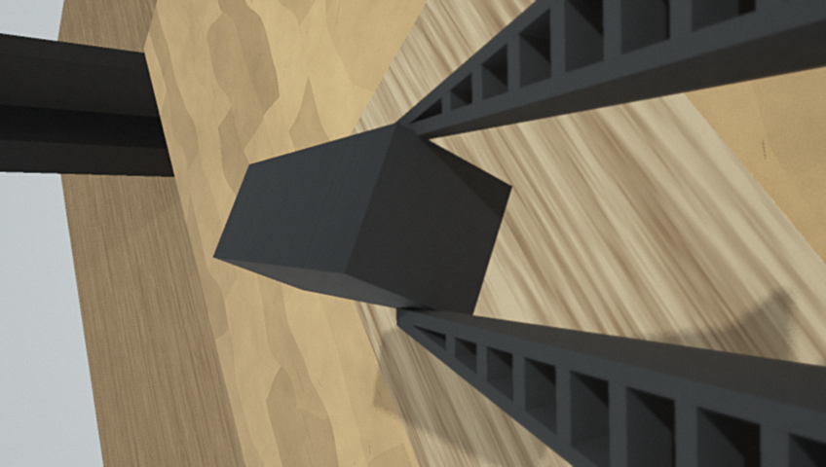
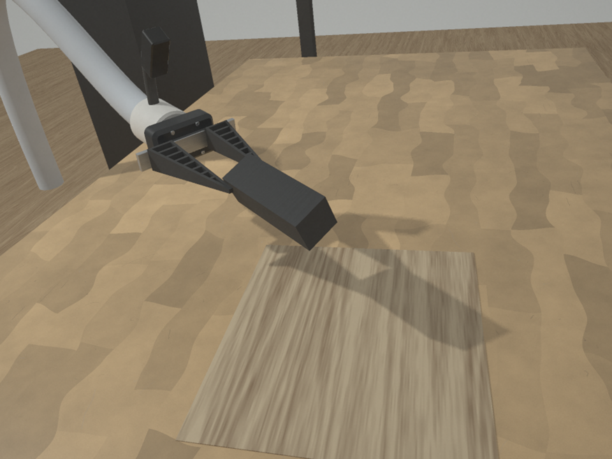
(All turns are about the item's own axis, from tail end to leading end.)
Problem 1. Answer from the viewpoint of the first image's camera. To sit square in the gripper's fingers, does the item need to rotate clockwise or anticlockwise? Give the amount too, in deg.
Anticlockwise, 23°

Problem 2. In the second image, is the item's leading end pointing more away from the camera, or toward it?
Toward

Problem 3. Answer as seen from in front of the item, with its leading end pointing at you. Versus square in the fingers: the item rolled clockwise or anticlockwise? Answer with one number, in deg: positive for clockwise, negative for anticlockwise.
-23

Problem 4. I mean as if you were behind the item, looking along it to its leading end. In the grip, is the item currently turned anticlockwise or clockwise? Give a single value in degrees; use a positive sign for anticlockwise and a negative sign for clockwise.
-23
